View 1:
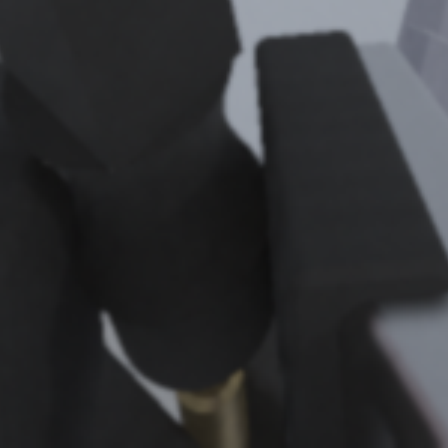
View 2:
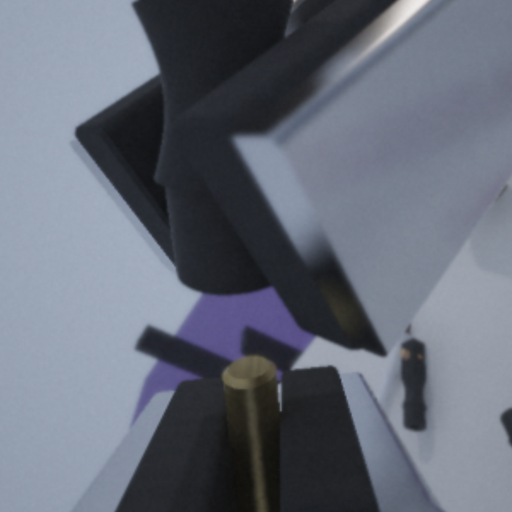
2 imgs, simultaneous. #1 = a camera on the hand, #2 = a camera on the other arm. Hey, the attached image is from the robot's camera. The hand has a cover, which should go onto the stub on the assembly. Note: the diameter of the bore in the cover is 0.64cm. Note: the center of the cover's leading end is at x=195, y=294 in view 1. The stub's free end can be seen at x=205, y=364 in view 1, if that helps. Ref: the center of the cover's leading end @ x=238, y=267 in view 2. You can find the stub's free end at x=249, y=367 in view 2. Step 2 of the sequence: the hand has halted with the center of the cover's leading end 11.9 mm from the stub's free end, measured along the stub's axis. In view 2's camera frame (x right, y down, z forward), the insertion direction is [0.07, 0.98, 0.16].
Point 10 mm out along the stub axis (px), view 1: x=197, y=307
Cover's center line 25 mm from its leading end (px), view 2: x=217, y=28
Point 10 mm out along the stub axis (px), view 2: x=240, y=284
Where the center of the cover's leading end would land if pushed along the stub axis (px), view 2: x=248, y=367
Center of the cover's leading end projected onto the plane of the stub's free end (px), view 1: x=206, y=363
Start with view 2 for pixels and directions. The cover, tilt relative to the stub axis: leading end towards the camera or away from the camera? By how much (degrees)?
Away, 6°
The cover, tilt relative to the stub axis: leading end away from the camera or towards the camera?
Away
